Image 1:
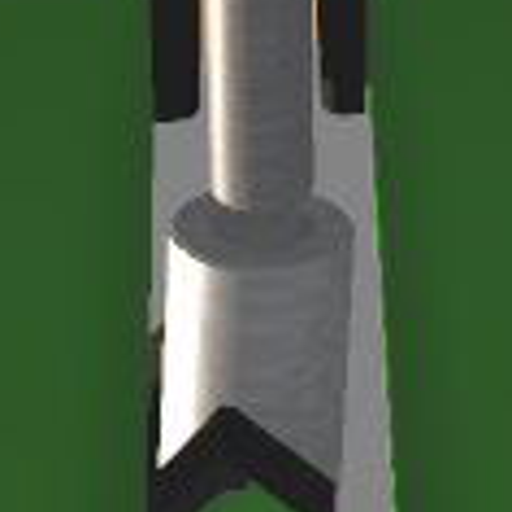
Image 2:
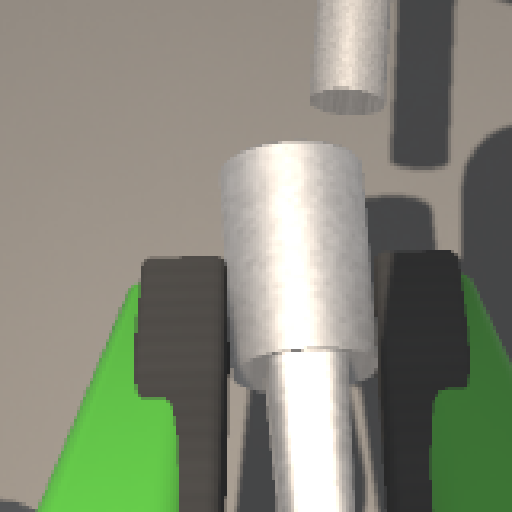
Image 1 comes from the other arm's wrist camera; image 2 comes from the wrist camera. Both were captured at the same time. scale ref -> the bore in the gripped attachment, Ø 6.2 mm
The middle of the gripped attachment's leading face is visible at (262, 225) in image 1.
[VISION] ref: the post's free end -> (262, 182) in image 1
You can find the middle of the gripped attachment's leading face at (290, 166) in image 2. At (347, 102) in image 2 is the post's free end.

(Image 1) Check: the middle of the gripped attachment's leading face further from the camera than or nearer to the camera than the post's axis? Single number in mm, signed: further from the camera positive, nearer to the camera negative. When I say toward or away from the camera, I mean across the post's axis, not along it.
4
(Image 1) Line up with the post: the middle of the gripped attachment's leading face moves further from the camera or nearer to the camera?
Nearer
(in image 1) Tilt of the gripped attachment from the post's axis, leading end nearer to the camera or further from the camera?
Further
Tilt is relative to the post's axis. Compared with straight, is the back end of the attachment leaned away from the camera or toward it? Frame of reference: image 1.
Toward the camera
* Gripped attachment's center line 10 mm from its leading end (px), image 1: (254, 377)
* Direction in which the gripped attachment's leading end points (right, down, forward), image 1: [0.06, -0.97, -0.24]
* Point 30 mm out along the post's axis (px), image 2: (322, 477)
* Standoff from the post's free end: 6 mm
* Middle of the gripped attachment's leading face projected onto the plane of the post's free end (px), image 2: (295, 97)
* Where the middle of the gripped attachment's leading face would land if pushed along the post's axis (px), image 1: (260, 142)
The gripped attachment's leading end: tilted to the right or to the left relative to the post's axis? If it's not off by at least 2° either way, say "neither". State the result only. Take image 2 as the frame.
Left
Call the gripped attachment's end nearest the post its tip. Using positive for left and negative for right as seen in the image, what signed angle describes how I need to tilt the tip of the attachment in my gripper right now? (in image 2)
-8°
